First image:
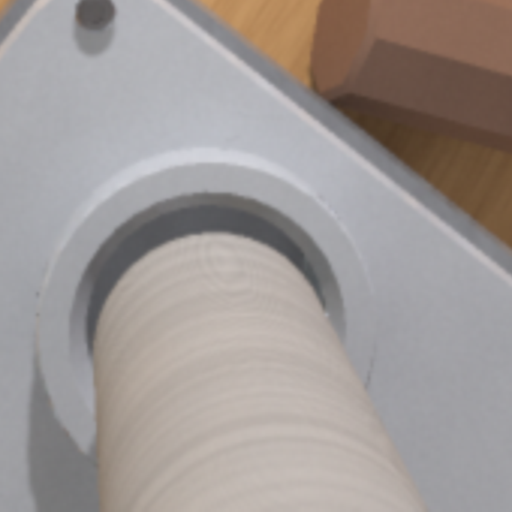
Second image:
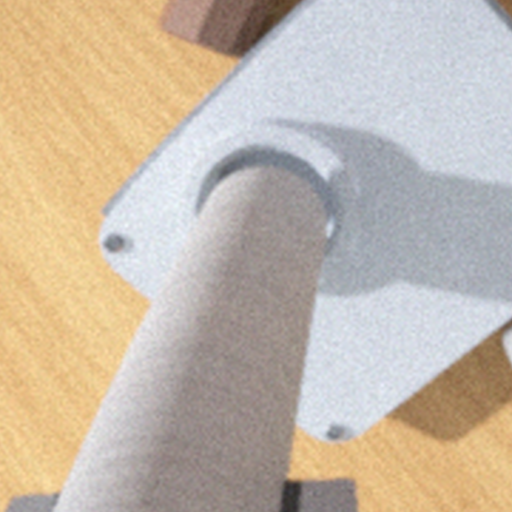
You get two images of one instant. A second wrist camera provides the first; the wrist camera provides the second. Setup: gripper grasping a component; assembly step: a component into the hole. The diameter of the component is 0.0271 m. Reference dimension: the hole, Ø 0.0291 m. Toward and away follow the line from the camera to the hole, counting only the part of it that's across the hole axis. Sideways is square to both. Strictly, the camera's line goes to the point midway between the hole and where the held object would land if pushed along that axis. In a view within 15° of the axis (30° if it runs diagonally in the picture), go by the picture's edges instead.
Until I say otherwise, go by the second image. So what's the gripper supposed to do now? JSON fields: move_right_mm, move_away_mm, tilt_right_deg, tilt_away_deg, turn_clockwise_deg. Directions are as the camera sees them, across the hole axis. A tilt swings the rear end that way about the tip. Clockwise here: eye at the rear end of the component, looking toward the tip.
{"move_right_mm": -0.1, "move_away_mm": -0.2, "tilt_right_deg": -1, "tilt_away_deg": 0, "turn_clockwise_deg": 0}
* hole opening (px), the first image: (208, 332)
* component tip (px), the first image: (211, 352)
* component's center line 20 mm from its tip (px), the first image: (229, 419)
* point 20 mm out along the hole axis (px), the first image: (224, 391)
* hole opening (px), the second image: (268, 214)
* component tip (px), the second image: (264, 226)
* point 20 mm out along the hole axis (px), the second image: (255, 248)
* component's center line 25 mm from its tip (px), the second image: (248, 273)
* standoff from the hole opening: 7 mm
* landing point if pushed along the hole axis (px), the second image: (268, 215)
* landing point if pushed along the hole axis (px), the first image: (206, 333)
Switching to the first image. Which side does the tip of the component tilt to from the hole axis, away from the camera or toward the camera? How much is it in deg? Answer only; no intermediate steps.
toward, 1°
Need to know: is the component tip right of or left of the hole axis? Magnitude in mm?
0 mm
